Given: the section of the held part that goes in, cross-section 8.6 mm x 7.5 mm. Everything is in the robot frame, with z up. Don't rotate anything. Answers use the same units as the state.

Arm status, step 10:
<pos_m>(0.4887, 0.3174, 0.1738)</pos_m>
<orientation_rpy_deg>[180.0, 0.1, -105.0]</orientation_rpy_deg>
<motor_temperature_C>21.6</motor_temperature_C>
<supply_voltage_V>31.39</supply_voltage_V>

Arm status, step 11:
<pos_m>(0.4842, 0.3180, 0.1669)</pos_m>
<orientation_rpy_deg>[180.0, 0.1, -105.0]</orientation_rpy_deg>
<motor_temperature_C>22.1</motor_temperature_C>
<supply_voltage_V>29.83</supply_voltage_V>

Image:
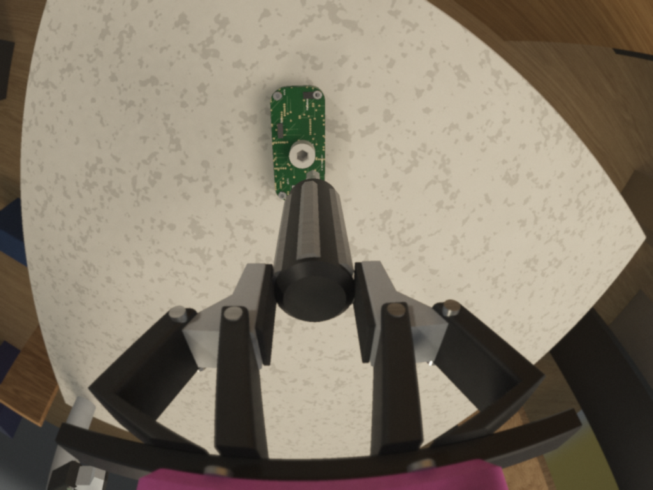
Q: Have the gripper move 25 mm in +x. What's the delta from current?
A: (0.0250, 0.0000, 0.0000)
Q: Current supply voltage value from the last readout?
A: 29.83 V
